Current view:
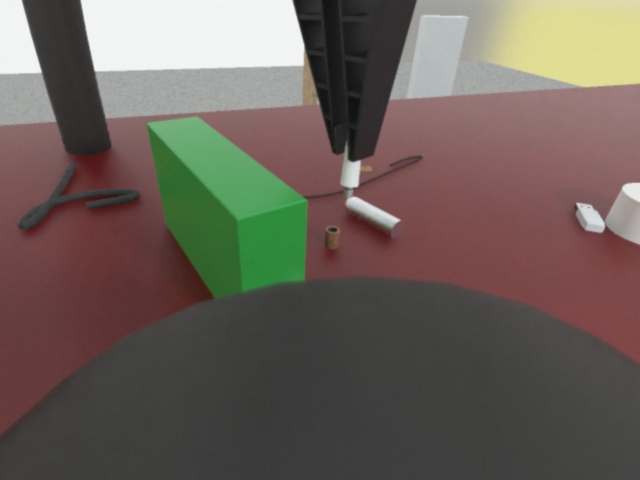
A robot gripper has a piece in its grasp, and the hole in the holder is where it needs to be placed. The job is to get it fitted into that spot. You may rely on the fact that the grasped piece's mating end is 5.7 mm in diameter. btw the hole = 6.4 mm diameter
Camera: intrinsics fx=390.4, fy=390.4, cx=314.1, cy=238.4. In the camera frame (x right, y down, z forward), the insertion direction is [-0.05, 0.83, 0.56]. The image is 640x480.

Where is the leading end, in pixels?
x=347, y=197
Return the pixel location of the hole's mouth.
x=332, y=229
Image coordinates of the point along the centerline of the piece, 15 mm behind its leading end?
x=350, y=174
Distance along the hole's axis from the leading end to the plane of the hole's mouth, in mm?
23.2 mm
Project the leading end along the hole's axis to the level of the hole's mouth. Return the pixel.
x=344, y=226
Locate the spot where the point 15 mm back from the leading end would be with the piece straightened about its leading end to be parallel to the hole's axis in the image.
x=349, y=176
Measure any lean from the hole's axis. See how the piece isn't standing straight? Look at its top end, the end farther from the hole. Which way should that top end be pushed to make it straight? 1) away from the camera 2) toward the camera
2
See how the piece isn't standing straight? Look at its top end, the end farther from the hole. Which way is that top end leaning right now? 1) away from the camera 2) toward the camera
1
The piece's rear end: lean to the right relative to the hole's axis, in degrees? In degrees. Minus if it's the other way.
1
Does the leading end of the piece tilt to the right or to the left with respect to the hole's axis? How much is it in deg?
1° left
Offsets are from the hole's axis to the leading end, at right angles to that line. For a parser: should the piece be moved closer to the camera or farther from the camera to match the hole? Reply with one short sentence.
It should be moved closer to the camera.
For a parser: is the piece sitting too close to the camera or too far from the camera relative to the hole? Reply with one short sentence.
It is too far from the camera.
